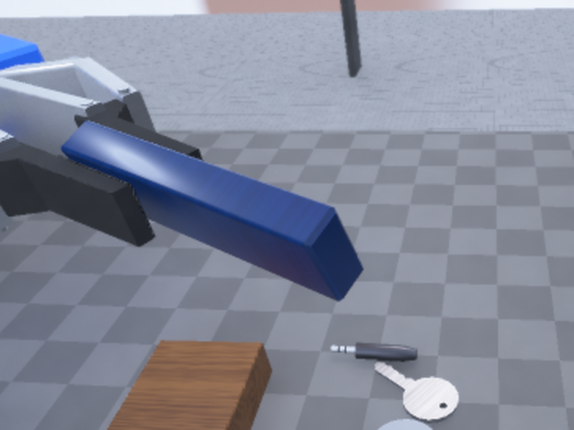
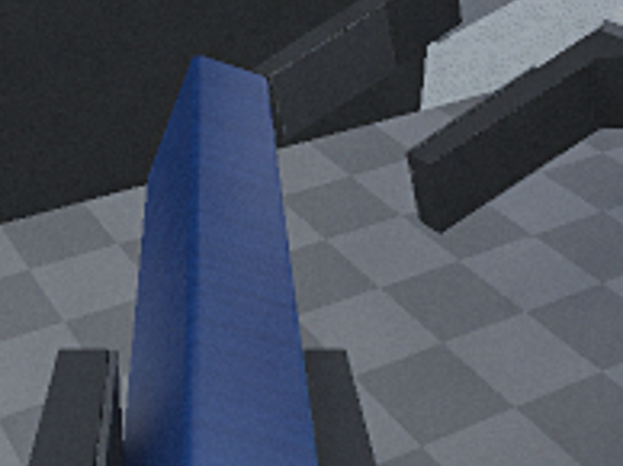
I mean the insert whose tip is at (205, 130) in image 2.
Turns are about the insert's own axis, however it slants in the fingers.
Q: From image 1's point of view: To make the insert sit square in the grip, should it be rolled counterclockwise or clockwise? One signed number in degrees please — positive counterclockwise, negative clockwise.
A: -19.5

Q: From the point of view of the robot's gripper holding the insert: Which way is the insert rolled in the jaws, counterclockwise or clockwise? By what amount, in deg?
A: 19.5 degrees clockwise

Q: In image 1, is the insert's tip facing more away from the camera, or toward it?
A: toward
